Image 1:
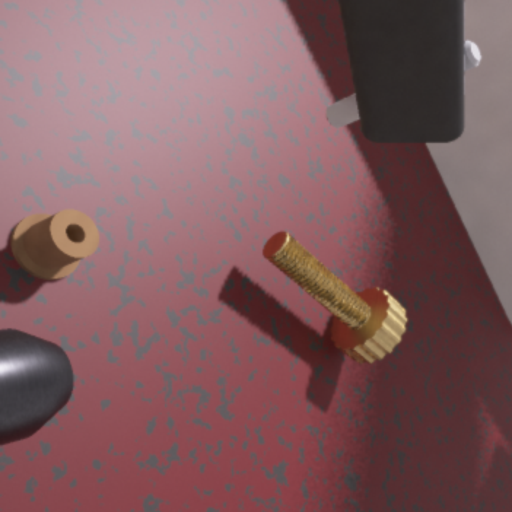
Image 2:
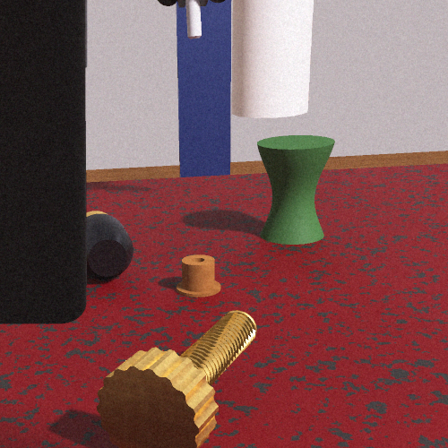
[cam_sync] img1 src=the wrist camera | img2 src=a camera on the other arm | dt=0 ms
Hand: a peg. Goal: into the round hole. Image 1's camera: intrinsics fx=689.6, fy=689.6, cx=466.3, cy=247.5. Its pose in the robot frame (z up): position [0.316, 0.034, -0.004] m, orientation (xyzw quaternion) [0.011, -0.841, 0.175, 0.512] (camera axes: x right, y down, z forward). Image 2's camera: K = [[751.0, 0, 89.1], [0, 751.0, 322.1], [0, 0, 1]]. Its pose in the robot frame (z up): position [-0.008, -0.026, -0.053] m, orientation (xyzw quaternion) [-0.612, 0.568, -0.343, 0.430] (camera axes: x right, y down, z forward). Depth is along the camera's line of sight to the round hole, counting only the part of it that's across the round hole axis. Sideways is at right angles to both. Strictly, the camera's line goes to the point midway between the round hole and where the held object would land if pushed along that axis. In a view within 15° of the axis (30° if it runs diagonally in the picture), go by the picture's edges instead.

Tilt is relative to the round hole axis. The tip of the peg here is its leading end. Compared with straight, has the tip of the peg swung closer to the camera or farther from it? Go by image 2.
closer

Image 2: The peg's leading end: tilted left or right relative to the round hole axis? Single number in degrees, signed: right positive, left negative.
2

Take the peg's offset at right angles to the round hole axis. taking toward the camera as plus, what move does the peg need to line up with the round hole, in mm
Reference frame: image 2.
-0.6 mm

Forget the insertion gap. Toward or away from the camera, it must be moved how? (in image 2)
Away from the camera
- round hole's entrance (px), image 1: (75, 233)
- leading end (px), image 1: (331, 118)
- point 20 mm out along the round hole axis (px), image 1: (138, 204)
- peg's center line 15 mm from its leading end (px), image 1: (400, 86)
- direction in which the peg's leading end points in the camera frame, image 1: [-0.84, 0.26, 0.48]
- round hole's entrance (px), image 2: (198, 259)
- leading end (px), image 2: (194, 38)
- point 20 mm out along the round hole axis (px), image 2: (197, 200)
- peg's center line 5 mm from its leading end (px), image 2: (193, 20)
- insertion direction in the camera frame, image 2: [0.07, 0.92, 0.40]
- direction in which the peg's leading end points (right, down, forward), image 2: [0.10, 0.94, 0.34]
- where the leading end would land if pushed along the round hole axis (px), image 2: (197, 260)
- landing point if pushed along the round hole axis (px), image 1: (78, 234)

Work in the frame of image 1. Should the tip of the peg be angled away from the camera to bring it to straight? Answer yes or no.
no
